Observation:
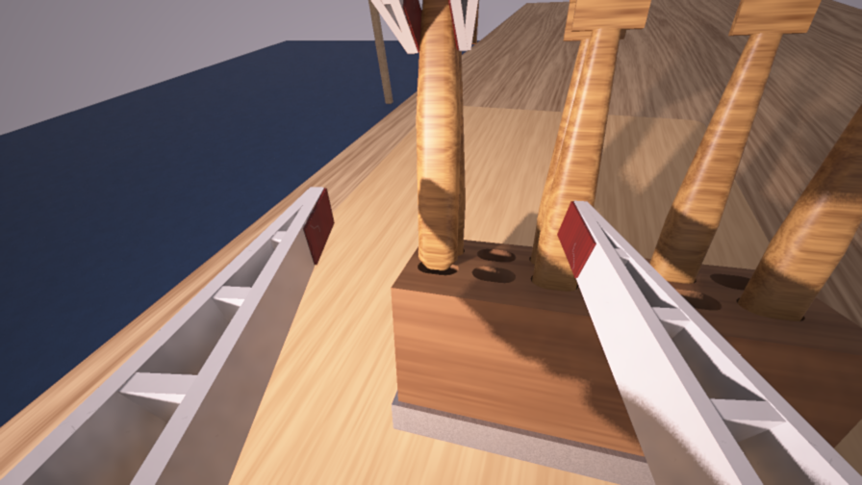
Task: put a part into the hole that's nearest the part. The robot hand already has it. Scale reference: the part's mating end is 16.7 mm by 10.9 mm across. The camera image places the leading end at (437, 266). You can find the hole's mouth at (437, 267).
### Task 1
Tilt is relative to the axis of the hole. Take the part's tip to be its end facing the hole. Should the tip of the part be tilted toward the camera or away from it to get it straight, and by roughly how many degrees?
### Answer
Away from the camera, 6°
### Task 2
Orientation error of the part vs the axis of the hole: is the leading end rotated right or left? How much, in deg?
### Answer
0°
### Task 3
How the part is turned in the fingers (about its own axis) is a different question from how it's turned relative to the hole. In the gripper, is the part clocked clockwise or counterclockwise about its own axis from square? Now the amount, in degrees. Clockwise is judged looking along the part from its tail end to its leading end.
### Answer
0°
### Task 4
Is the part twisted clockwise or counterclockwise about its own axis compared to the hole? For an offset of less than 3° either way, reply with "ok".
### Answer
ok
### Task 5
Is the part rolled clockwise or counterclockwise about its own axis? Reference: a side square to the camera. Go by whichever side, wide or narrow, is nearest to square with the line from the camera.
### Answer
Clockwise
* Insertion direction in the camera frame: [0.00, 0.90, 0.44]
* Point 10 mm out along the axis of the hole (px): (438, 246)
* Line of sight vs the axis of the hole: 60°
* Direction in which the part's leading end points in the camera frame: [0.00, 0.94, 0.35]
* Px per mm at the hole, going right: 2.3
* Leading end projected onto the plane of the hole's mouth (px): (437, 267)
